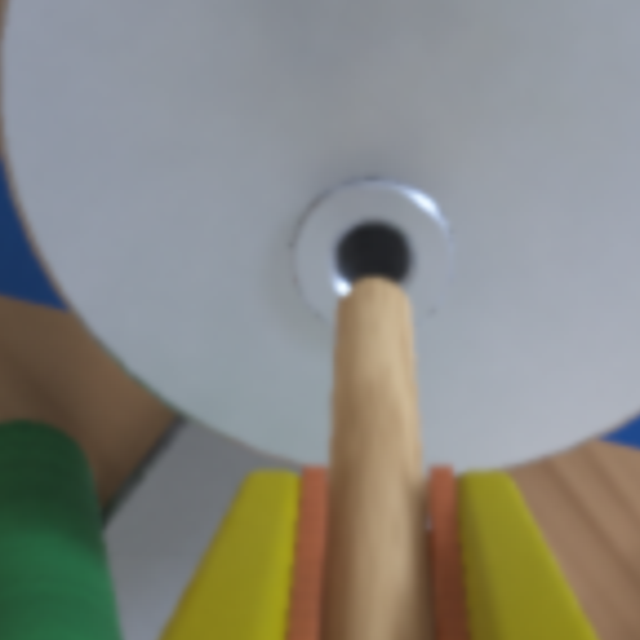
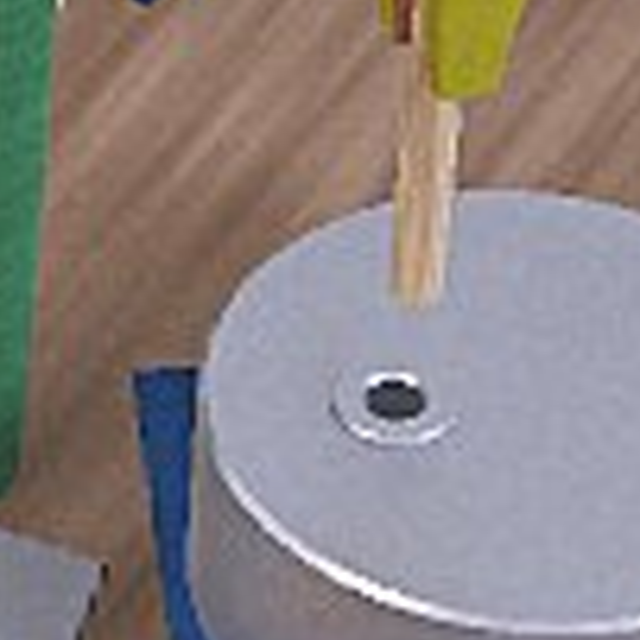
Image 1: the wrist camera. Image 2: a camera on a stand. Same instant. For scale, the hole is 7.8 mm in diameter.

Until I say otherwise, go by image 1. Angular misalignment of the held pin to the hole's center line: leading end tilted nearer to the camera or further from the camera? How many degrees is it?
0 degrees
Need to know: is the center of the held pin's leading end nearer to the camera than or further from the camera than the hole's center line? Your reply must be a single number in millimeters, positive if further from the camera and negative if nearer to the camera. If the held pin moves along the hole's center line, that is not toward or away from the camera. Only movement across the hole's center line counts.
-1
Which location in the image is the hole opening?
(372,261)
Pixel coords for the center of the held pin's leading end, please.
(373,312)
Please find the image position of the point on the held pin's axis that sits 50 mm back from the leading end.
(377,613)
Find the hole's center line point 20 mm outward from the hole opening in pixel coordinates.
(372,334)
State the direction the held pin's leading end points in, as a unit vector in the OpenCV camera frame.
[-0.01, -0.17, 0.98]
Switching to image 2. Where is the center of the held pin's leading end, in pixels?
(414,290)
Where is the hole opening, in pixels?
(394,396)
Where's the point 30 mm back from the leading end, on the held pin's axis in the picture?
(432,107)
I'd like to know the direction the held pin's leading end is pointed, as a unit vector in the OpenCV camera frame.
[0.02, 0.75, 0.66]
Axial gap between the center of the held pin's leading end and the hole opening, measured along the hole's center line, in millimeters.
18 mm
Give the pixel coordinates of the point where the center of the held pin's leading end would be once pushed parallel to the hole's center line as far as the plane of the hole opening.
(404,394)
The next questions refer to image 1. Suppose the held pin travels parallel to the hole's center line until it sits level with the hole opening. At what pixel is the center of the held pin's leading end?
(373,248)
